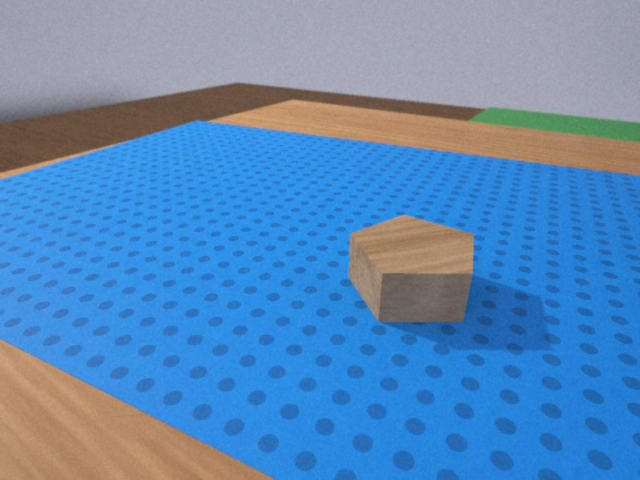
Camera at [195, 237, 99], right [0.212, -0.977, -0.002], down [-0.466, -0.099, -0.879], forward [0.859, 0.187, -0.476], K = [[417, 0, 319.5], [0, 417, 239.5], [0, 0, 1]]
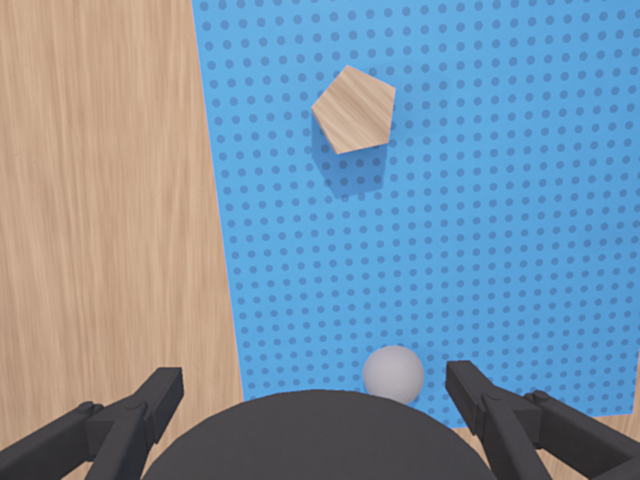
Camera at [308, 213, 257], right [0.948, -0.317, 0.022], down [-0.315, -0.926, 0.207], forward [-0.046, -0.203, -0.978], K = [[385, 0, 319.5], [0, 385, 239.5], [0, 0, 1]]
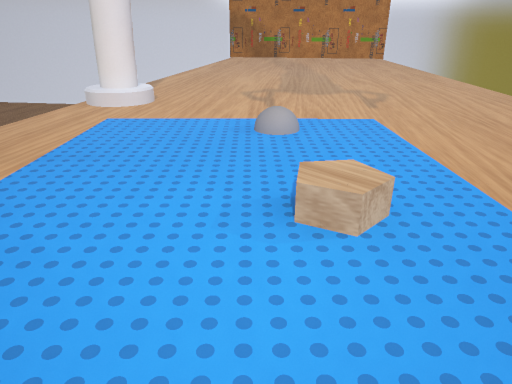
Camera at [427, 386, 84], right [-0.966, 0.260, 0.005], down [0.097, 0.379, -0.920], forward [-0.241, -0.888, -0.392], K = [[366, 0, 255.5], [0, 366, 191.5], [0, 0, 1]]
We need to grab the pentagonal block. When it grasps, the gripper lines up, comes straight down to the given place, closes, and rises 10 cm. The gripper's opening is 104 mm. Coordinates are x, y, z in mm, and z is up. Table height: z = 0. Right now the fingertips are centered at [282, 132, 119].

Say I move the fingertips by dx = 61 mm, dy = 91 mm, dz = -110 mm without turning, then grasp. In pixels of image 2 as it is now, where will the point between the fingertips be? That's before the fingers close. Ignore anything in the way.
[360, 125]

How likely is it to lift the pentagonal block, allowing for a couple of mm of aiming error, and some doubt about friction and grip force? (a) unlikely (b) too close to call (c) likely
c

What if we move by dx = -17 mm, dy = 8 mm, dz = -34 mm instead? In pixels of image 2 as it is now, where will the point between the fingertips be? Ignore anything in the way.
[276, 334]

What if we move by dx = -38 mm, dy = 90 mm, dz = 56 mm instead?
[13, 214]

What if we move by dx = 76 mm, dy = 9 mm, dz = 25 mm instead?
[530, 326]

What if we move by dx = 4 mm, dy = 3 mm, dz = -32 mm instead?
[320, 331]
